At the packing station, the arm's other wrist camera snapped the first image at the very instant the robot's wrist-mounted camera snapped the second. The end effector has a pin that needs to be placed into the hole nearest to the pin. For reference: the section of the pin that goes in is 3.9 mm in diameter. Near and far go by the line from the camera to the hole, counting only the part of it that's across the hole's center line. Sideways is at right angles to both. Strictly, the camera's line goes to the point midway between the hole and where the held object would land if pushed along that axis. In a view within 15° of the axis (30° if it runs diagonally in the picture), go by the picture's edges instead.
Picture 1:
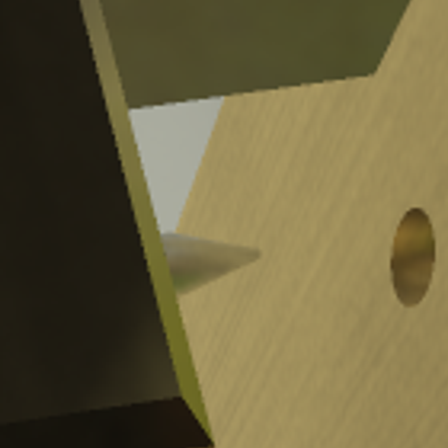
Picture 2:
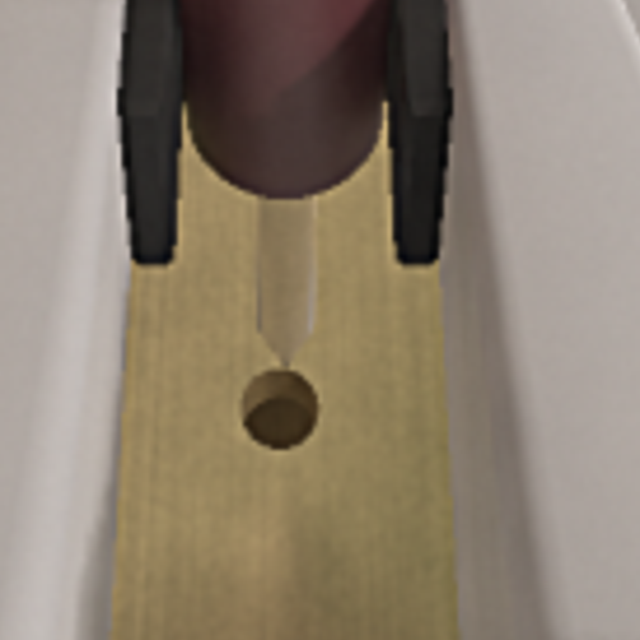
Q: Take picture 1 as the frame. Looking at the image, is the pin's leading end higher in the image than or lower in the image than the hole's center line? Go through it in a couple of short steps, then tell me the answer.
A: Leading end at [259, 254], hole at [412, 258]
Gap along the axis ≈ 10.8 mm
Pushed straight in, it lands at [424, 229]
Its miss has a component of 27.5 px toward the top of the picture
Scale that way ≈ 17.81 px/mm
Offset = 27.5 / 17.81 = 1.5 mm
So: Higher
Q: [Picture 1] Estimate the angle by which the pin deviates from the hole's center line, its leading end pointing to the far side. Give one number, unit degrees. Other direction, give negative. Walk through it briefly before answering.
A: Leading end at [259, 254]
10 mm back along its center line: [103, 277]
If it were straight, that would be at [103, 277]
The difference has a component of 0.0 px to the far side
At about 5.09 px/mm, that's 0.0 / 5.09 = 0.0 mm
Its tail end leans asin(0.0 / 10) = 0° that way
So: 0
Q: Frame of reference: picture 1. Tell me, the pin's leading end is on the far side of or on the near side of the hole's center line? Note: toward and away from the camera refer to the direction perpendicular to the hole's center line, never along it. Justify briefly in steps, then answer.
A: Picture 1: leading end at [259, 254], hole at [412, 258]
Picture 2: leading end at [285, 362], hole at [279, 408]
Let g be the gap along the axis, d the offset away from picture 1's camera, and s the offset downward in picture 1
s ≈ -1.5 mm
In picture 1 it looks 8.9 mm out along the axis: 0.89 g + 0.46 d = 8.9
In picture 2 it looks 0.4 mm across the axis (right is positive): 0.59 d - 0.81 s = 0.4
Solving: g = 10.7 mm, d = -1.4 mm
So: Near side
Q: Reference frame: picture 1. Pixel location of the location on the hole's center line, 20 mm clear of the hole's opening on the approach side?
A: [110, 304]
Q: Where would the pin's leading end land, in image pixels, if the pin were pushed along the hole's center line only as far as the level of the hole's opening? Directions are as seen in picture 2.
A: [285, 438]
